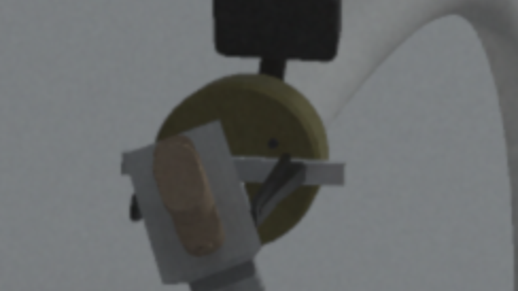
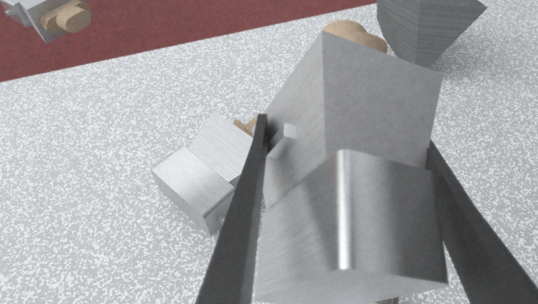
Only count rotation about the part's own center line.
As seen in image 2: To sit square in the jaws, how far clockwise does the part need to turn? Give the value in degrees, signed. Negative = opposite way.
-24
